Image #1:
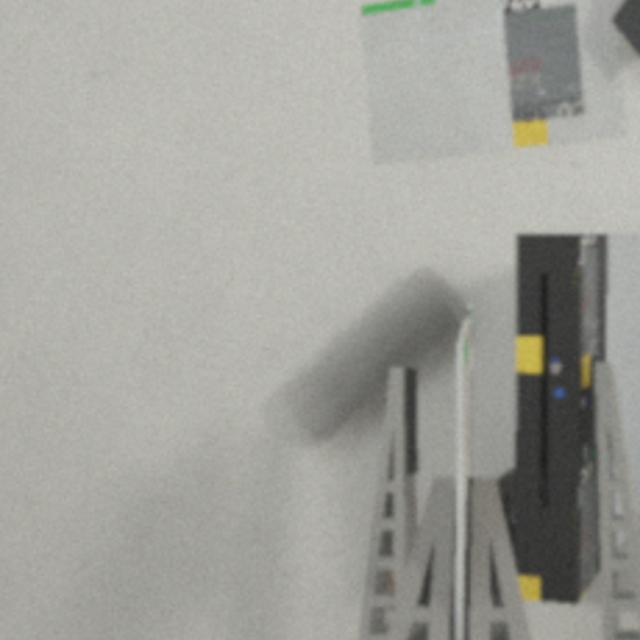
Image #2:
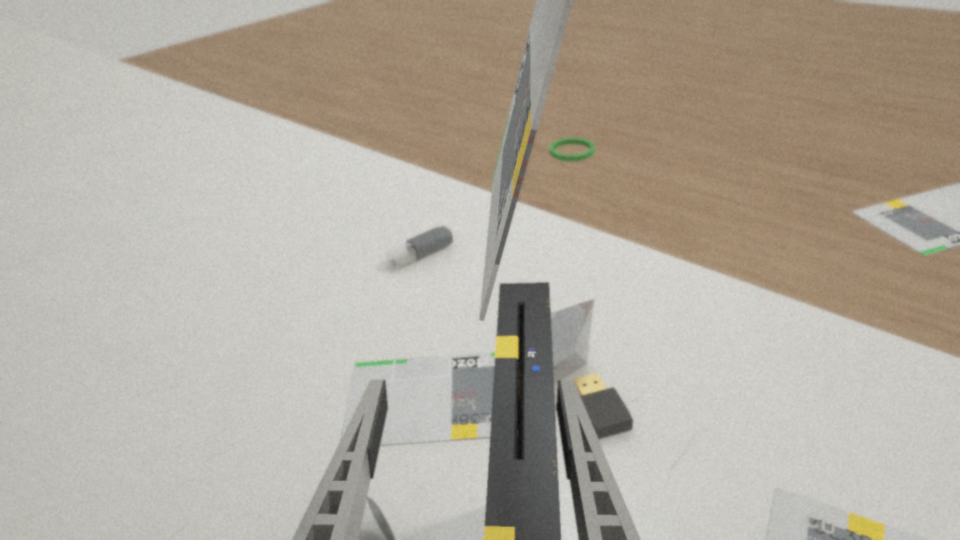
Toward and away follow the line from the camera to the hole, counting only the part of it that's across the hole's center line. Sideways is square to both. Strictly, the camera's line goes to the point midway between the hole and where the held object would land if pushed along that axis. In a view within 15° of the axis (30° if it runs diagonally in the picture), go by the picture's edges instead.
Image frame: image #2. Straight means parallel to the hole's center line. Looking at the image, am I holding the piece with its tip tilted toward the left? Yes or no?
Yes

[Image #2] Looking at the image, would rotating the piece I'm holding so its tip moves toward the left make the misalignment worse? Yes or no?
Yes

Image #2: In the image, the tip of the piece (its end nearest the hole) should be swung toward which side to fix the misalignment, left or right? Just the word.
right

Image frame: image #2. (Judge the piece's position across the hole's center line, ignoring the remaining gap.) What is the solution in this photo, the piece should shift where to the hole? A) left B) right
B

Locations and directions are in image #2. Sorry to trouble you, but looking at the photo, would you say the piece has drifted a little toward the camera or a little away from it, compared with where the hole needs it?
toward

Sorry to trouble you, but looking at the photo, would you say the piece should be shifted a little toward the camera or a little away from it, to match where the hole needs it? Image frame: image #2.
away
